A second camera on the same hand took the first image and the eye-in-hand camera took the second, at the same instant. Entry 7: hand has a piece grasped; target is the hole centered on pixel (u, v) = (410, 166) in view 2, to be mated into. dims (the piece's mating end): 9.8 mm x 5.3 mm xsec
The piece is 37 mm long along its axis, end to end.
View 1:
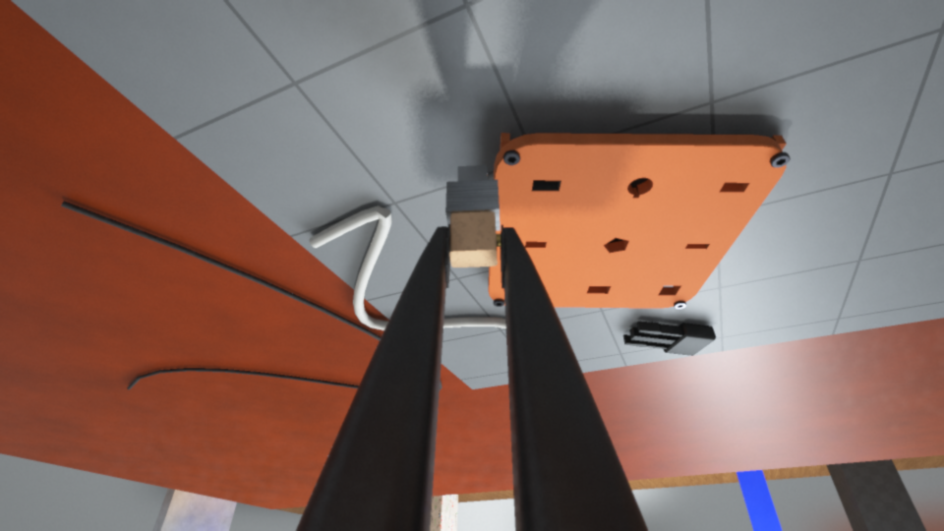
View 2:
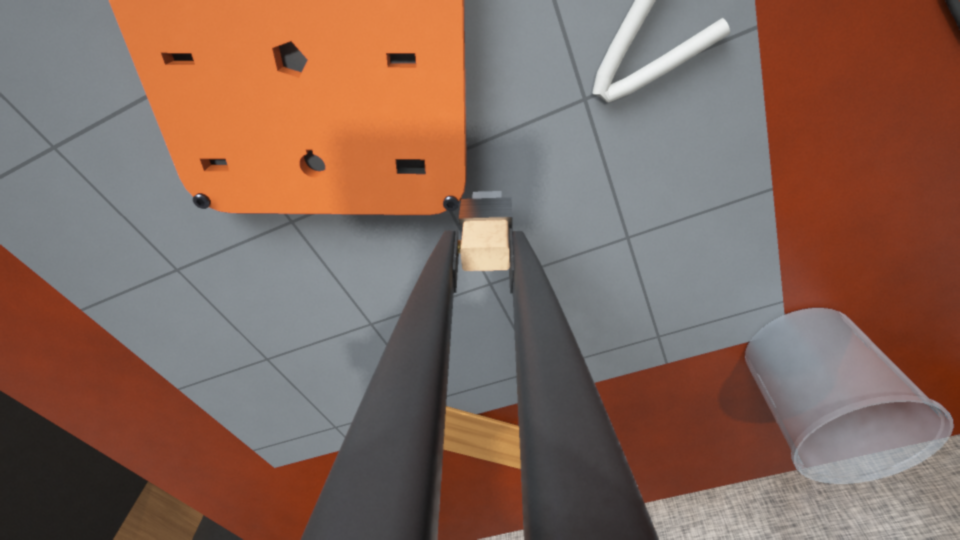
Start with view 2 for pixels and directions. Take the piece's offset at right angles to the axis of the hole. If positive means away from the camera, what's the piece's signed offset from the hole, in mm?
+5.5 mm
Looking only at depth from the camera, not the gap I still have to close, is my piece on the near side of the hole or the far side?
It's on the far side.
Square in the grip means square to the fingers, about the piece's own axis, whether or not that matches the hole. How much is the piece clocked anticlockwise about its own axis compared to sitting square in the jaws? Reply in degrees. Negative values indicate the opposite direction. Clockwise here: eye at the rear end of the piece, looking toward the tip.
+3.4
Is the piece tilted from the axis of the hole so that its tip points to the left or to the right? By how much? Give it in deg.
right, 1.2°
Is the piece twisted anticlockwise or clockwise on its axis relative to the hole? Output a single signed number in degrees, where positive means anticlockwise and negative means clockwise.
+3.4
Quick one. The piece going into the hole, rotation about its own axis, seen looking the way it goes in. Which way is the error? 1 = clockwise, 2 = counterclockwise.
2
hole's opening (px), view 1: (546, 185)
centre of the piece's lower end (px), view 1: (472, 171)
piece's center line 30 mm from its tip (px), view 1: (473, 240)
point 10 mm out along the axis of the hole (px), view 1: (548, 206)
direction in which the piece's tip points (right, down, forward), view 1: [-0.01, -0.81, 0.59]
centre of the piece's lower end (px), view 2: (487, 197)
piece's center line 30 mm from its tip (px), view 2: (485, 246)
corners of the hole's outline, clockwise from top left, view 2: (395, 159), (424, 159), (425, 174), (396, 174)
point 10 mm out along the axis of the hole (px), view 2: (406, 179)
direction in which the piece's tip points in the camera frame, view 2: [0.03, -0.58, 0.81]
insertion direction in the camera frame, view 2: [0.01, -0.59, 0.81]
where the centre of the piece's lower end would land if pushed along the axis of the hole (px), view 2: (487, 193)
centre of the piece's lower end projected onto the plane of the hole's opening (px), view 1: (472, 164)
